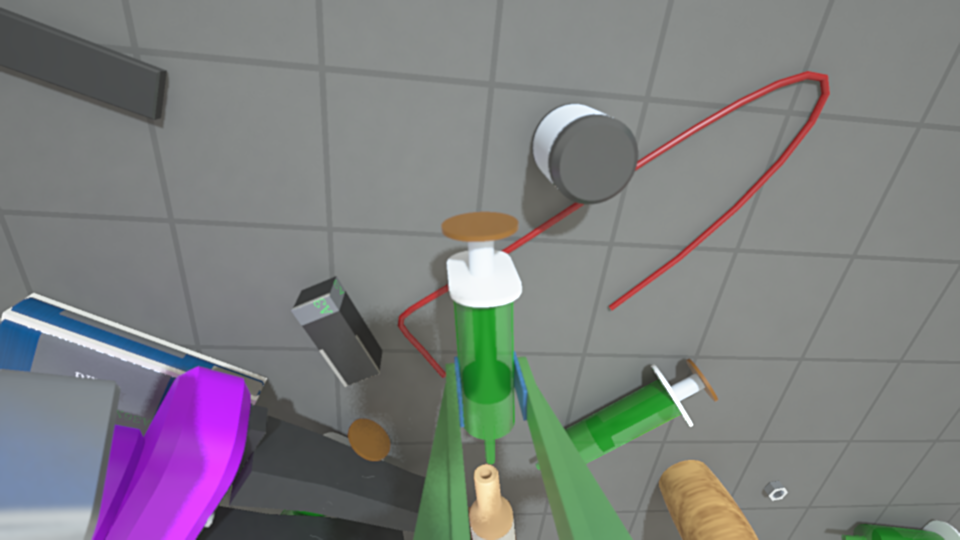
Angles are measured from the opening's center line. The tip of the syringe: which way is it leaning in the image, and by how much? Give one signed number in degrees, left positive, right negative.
3°
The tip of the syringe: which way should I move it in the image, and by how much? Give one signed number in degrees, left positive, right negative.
-3°
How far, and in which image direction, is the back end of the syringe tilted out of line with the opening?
3° to the right
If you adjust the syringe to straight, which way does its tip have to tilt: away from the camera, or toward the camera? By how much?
Away from the camera, 3 degrees
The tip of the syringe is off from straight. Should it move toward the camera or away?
away
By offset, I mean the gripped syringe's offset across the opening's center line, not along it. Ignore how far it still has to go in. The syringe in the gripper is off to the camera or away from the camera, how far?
To the camera, 2.6 mm.
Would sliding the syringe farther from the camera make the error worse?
No
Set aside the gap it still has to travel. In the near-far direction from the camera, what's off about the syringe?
It's too near the camera.
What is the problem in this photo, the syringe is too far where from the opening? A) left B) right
B
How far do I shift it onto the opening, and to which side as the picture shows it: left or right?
2.3 mm to the left
